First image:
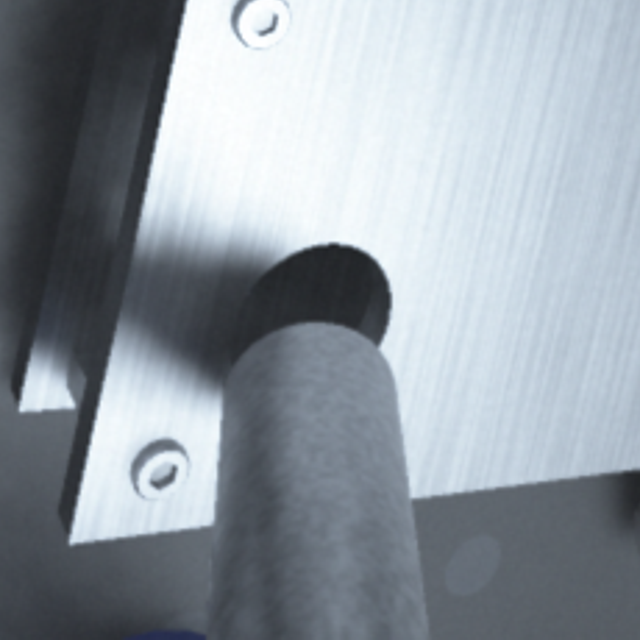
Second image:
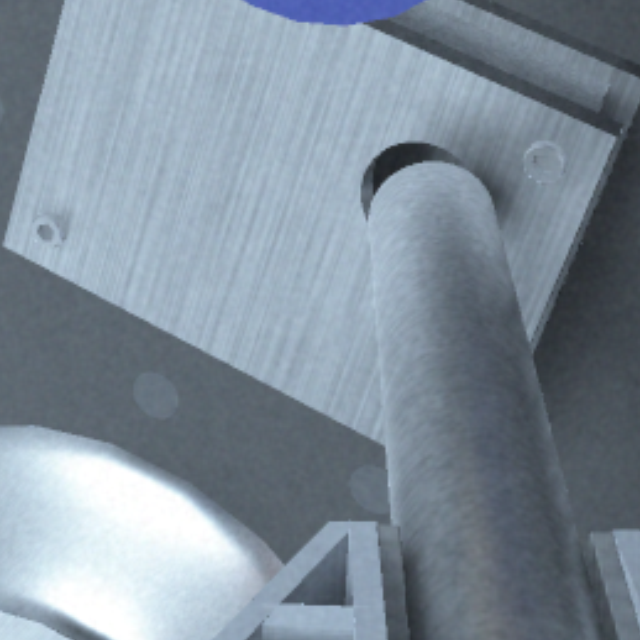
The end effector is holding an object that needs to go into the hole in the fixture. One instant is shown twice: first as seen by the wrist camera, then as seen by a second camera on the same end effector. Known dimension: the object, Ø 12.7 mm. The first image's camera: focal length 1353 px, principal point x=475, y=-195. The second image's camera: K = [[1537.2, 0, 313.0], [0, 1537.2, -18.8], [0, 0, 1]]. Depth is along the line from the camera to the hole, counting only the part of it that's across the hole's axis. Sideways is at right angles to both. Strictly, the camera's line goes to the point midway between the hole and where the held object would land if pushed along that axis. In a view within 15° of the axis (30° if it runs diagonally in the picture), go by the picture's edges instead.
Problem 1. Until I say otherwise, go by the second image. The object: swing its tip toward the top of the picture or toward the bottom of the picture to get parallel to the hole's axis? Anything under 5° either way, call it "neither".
neither

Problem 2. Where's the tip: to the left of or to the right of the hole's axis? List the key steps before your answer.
Tip at x=430, y=214, hole at x=421, y=203
Gap along the axis ≈ 5.3 mm
Pushed straight in, it lands at x=446, y=194
Its miss has a component of 24.7 px right
Scale that way ≈ 9.27 px/mm
Offset = 24.7 / 9.27 = 2.7 mm
Final answer: Right

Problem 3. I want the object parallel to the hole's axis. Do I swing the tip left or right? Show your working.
Tip at x=430, y=214
50 mm back along its center line: x=482, y=529
If it were straight, that would be at x=218, y=488
The difference has a component of 253.7 px right
At about 13.56 px/mm, that's 253.7 / 13.56 = 18.7 mm
Its tail end leans asin(18.7 / 50) = 22° that way, so its tip points left
Final answer: Right

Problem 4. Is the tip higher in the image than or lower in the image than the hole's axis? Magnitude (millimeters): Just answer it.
1.4 mm higher
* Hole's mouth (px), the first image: x=313, y=325
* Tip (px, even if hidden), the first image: x=309, y=390
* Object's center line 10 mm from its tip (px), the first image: x=312, y=484
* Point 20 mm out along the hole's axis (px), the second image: x=354, y=286
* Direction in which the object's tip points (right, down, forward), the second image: [0.00, -0.30, 0.95]
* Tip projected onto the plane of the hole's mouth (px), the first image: x=282, y=353
